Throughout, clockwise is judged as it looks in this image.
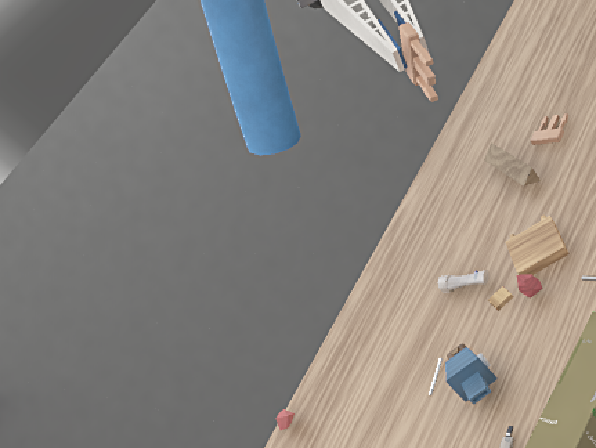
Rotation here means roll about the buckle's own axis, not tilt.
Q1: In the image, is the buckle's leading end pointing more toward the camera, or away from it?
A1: Toward
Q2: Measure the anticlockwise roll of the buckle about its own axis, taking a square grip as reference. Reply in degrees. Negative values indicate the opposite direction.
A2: -10
